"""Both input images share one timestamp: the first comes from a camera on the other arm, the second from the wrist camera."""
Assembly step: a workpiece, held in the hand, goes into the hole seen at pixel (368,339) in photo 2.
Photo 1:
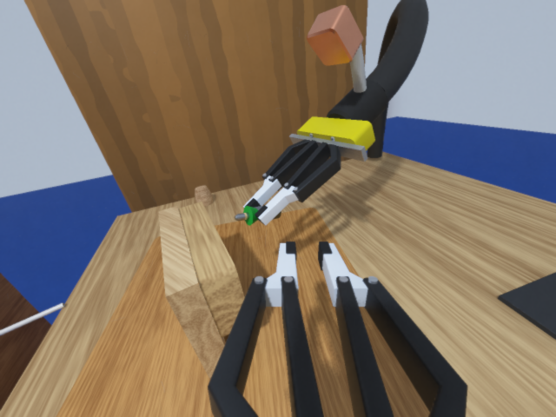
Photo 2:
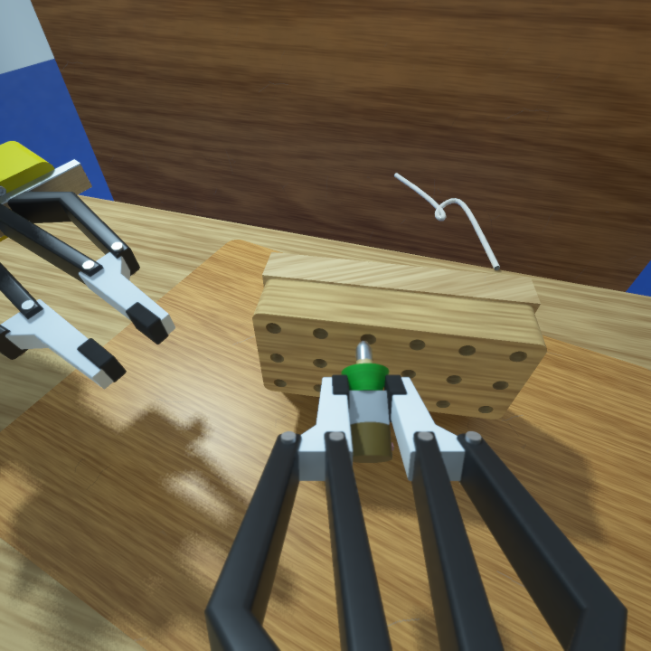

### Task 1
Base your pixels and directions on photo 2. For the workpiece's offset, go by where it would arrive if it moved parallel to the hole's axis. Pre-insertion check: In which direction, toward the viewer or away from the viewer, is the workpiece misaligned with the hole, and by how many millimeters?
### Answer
Toward the viewer, 20 mm
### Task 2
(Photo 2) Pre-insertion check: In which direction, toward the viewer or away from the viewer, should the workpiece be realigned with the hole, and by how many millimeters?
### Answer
Away from the viewer, 20 mm
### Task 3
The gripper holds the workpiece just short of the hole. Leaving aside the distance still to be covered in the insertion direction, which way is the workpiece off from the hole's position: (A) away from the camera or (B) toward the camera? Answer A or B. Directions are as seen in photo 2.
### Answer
B
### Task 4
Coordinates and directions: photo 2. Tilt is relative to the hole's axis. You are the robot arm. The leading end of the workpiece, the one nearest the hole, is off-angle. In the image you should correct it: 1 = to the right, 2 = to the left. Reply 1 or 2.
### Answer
1
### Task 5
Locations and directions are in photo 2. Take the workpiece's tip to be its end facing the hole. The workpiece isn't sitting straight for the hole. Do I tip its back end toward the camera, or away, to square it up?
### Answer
Toward
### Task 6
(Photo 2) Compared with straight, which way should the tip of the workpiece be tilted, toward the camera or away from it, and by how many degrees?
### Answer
Away from the camera, 14.9°
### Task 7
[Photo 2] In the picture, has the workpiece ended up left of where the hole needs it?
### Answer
Yes
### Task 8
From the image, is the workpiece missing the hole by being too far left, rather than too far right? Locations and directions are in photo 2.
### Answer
Yes
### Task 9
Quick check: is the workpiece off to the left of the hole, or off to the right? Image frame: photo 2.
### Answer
It's off to the left.
